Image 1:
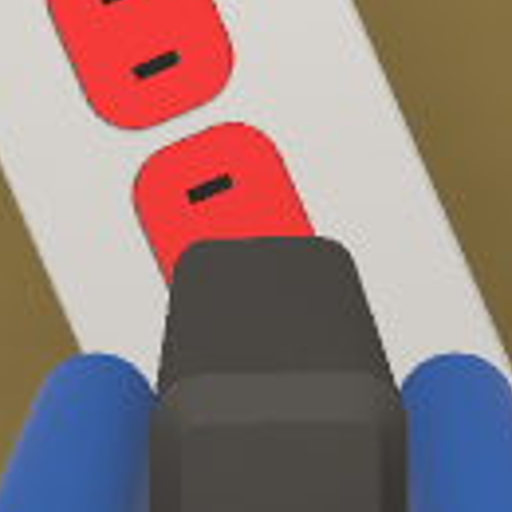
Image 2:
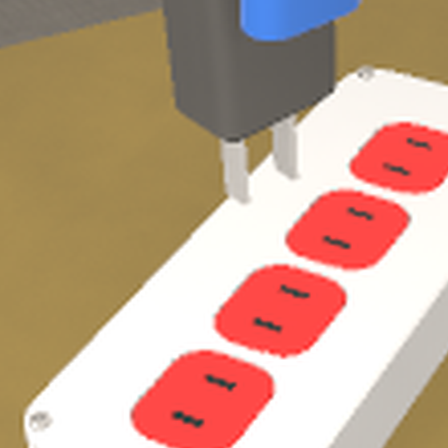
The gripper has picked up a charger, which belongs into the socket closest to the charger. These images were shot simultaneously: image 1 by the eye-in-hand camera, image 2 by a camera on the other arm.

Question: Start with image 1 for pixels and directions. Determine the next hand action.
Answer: Tilt the charger's tail end 2.2° left and 2.7° away from the camera, pivoting on its tip. Turn it 23.5° counterclockwise, as seen from its tail end. Shift the charger 5 mm left and 1 mm away from the camera. Then guide it straight in.
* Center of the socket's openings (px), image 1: [226, 226]
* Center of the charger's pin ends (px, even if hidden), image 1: [259, 299]
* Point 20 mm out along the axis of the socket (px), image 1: [219, 276]
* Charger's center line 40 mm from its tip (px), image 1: [271, 456]
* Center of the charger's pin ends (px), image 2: [262, 187]
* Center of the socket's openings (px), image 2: [280, 308]
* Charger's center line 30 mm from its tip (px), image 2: [252, 55]
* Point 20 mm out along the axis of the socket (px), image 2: [281, 235]
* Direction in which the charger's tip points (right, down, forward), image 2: [0.09, 0.69, 0.72]
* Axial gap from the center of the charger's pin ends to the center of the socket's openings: 30 mm
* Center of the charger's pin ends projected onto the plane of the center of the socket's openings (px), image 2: [262, 297]
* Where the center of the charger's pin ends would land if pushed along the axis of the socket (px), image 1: [262, 221]
